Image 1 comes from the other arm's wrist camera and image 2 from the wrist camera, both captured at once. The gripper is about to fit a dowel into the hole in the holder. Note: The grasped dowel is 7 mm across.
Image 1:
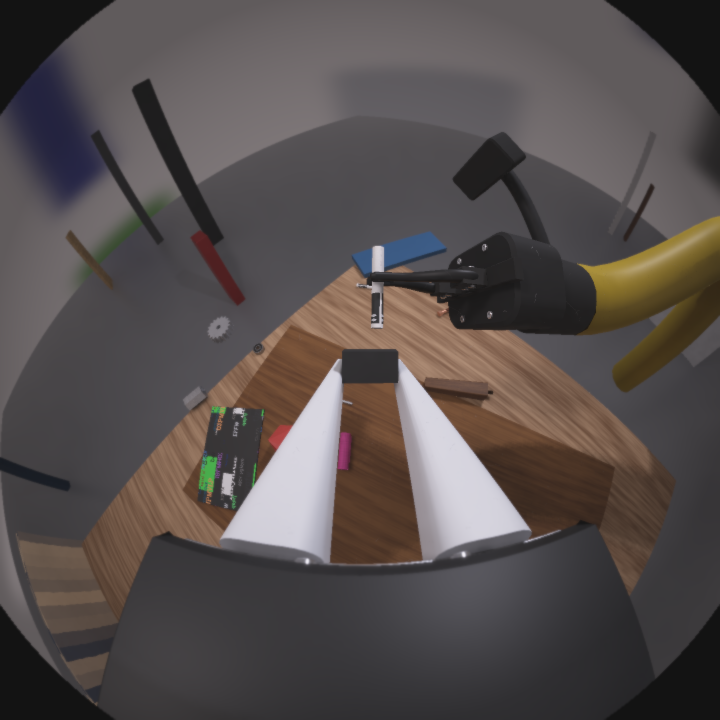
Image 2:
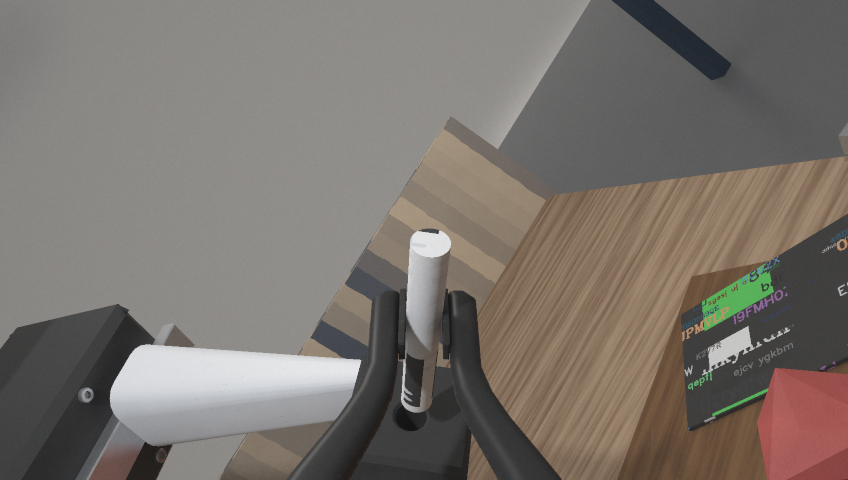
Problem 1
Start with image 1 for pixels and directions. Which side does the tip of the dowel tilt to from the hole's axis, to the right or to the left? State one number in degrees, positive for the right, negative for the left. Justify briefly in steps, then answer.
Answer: Tip at (377, 328)
30 mm back along its center line: (377, 278)
If it were straight, that would be at (376, 277)
The difference has a component of 1.1 px to the right
At about 1.69 px/mm, that's 1.1 / 1.69 = 0.7 mm
Its back end leans asin(0.7 / 30) = 1° that way, so its tip points to the left
Answer: -1
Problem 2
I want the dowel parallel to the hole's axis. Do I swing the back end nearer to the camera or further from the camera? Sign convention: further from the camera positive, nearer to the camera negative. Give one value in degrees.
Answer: -2
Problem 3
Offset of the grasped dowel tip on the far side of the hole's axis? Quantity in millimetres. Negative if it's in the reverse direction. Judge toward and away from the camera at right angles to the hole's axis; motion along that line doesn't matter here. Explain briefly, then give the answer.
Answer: Image 1: tip at (377, 328), hole at (372, 348)
Image 2: tip at (416, 398), hole at (411, 415)
Let g be the gap along the axis, d the offset away from image 1's camera, and s the offset to the right in image 1
s ≈ 2.8 mm
In image 1 it looks 11.9 mm out along the axis: 1.0 g = 11.9
In image 2 it looks 1.2 mm across the axis (right is positive): 0.98 d - 0.19 s = 1.2
Solving: g = 11.9 mm, d = 1.8 mm
Answer: 1.8
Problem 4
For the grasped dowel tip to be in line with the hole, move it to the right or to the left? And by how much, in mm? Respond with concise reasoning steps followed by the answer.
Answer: Tip at (377, 328), hole at (372, 348)
Gap along the axis ≈ 11.9 mm
Pushed straight in, it lands at (377, 348)
Its miss has a component of 4.9 px to the right
Scale that way ≈ 1.74 px/mm
Offset = 4.9 / 1.74 = 2.8 mm
Answer: Left, 2.8 mm
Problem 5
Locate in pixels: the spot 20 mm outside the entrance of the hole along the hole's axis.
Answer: (372, 313)
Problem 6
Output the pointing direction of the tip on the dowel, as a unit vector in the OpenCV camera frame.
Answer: [-0.02, 1.00, 0.00]
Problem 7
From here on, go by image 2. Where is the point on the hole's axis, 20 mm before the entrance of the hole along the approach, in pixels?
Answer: (412, 365)
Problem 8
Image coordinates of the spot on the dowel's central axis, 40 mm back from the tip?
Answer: (427, 280)
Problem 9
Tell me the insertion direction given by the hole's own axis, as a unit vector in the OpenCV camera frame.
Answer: [-0.02, 0.73, 0.68]
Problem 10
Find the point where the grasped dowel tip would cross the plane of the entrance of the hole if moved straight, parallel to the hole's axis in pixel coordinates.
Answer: (415, 426)
